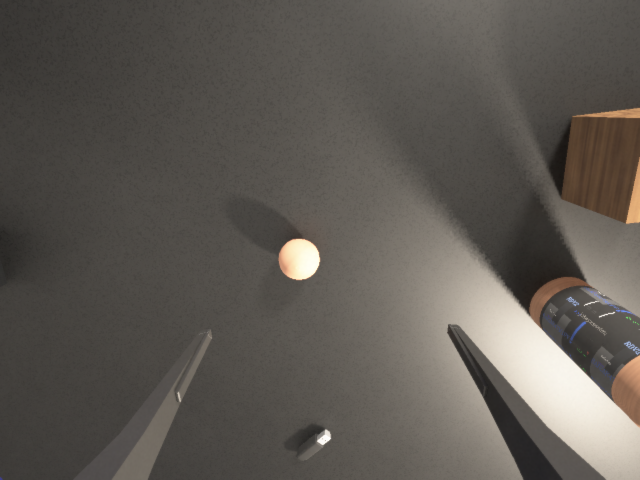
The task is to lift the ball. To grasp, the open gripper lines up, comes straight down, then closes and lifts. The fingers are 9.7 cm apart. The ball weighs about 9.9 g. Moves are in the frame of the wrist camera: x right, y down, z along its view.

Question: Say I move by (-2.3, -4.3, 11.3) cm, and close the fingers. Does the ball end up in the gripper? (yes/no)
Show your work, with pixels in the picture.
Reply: Open fingertips: (229, 233) and (360, 230)
Their height above the table: 2.0 cm
Way in: clear.
Between the pads: nothing. They close 0.7 cm to the side of it.
Answer: no
